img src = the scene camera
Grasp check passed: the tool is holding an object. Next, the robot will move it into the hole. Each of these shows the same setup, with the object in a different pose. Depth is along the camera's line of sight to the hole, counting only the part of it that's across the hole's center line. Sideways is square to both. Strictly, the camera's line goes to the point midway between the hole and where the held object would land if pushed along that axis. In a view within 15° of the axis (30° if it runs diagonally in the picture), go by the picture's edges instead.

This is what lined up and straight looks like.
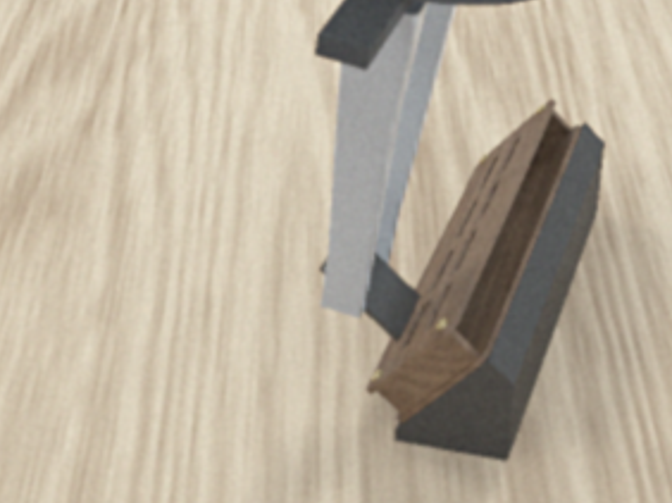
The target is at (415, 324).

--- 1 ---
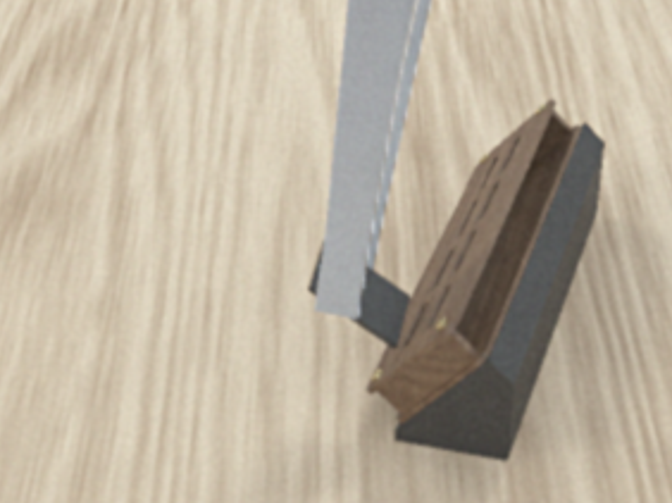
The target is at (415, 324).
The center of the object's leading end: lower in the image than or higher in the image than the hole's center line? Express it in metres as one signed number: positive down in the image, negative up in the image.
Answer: 0.002
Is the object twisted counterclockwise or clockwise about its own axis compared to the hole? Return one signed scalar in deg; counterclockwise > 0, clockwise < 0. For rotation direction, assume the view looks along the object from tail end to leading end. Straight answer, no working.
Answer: 0
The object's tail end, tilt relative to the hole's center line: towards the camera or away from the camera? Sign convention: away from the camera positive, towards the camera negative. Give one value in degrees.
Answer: -4
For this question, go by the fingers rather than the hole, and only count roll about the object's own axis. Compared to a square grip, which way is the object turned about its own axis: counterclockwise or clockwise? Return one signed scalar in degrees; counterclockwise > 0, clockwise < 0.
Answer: -17
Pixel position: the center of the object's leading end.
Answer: (402, 322)
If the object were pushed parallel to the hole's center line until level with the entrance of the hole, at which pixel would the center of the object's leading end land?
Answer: (412, 331)
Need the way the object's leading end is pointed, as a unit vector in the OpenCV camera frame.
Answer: [0.80, 0.50, 0.33]

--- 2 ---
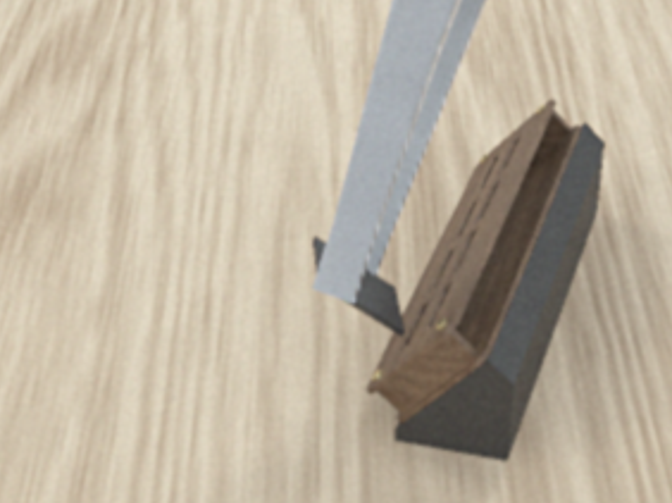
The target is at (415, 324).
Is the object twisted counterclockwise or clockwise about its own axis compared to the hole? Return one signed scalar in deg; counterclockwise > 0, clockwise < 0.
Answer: 14
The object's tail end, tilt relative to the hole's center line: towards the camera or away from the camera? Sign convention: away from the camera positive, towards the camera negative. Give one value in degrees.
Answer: -15
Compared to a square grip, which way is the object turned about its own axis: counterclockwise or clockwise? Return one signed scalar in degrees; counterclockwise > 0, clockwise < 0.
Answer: -16
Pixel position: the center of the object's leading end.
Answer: (398, 311)
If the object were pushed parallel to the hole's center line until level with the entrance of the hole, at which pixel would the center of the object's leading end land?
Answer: (412, 324)
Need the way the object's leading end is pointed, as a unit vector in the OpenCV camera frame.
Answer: [0.77, 0.41, 0.49]

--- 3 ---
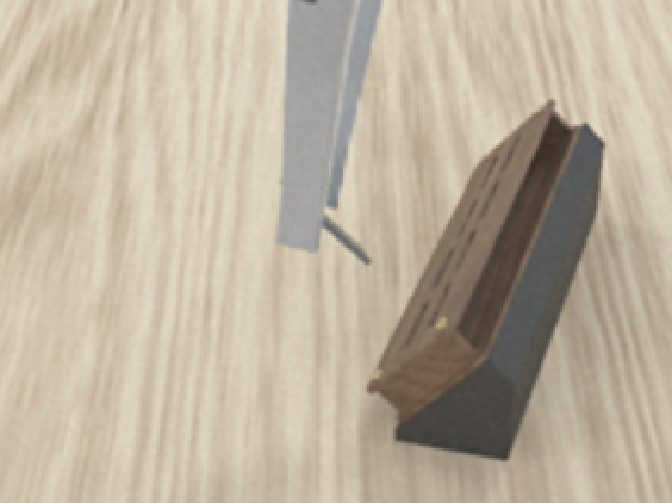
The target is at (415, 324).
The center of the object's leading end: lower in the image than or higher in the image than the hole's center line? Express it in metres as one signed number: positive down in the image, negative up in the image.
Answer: -0.004
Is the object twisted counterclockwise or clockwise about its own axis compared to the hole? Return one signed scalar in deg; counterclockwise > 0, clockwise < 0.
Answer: 31
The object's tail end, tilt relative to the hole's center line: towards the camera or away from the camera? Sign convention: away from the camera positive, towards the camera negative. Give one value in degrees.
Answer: -3
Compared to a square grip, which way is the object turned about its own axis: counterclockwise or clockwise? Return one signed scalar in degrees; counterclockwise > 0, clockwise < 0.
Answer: 31
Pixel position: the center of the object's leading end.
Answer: (364, 255)
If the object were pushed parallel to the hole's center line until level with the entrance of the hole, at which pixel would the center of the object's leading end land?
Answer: (425, 314)
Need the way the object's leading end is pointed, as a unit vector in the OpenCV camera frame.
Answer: [0.74, 0.59, 0.33]

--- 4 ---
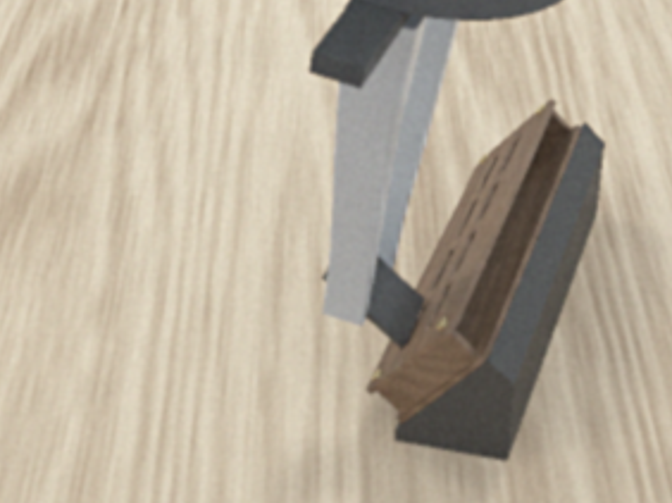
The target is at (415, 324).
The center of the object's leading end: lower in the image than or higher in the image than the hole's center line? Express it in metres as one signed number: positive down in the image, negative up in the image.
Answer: 0.000
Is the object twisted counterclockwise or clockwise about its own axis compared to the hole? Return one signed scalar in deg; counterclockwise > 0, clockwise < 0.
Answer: -2
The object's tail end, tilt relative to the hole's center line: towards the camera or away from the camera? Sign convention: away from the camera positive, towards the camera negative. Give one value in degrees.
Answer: -2
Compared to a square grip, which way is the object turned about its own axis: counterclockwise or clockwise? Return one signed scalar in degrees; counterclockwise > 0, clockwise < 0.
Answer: 0
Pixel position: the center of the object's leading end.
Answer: (413, 323)
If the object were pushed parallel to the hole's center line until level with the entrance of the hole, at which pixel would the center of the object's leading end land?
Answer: (416, 326)
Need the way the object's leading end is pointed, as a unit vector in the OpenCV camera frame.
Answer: [0.73, 0.61, 0.31]

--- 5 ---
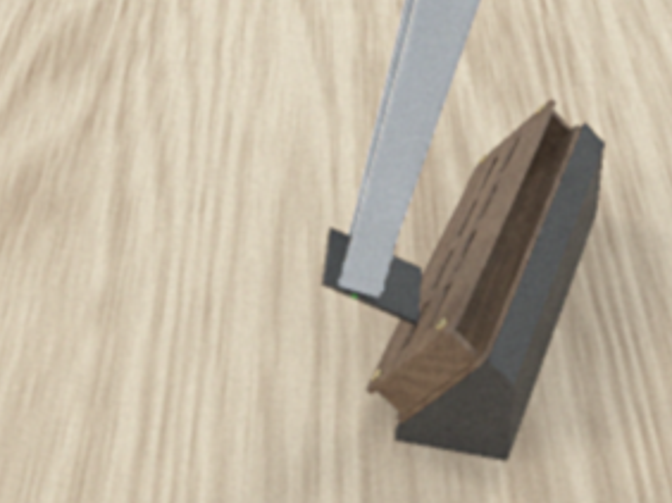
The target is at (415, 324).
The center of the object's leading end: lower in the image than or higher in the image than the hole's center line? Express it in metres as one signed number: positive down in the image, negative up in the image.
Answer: -0.007
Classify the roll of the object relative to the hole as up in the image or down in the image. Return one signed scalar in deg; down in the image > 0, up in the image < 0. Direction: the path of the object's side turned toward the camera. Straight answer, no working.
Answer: 1
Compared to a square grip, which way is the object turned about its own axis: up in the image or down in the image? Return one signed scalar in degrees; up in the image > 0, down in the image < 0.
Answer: -32
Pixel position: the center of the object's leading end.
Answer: (419, 296)
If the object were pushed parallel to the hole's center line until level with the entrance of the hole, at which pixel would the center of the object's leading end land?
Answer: (429, 306)
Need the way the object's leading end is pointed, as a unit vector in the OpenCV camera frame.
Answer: [0.88, 0.33, 0.33]

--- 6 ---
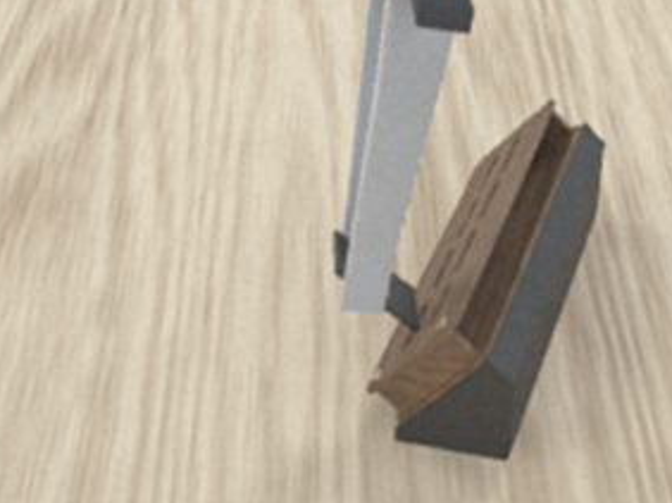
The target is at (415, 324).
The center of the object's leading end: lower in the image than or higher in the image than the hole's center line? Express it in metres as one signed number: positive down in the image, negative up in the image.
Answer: -0.003
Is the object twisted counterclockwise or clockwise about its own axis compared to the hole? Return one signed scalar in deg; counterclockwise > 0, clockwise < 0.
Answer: 15
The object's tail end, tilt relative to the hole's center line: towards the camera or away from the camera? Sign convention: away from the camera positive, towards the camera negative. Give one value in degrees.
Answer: -11
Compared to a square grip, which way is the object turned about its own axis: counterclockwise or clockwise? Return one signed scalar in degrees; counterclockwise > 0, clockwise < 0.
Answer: 0
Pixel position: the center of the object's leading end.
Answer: (415, 310)
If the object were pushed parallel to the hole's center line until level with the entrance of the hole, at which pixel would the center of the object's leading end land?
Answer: (423, 318)
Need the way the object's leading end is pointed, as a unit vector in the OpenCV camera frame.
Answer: [0.76, 0.48, 0.44]

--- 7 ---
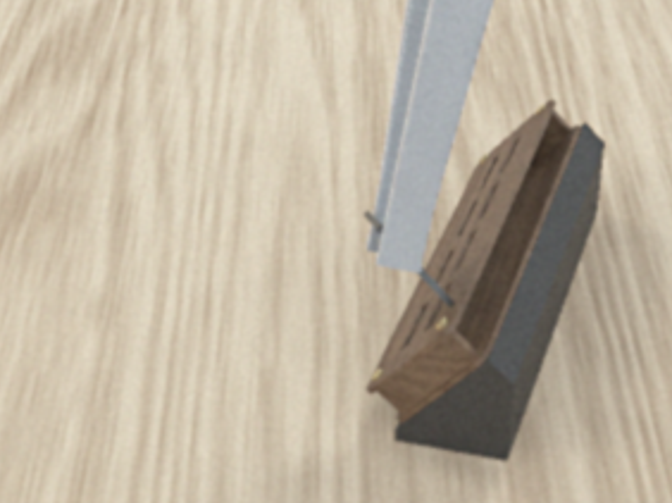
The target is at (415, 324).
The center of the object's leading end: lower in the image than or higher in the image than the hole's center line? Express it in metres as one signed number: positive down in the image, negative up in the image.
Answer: -0.012
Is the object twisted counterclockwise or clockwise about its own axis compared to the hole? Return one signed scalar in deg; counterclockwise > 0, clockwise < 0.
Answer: 32
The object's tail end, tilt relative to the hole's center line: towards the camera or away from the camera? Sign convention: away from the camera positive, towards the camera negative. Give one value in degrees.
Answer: -6
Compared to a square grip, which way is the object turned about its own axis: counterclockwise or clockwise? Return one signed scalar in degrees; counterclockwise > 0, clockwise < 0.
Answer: 0
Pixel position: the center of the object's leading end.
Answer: (444, 296)
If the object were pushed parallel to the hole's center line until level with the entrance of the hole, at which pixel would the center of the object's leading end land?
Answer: (447, 299)
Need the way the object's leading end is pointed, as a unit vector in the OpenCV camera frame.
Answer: [0.68, 0.63, 0.38]
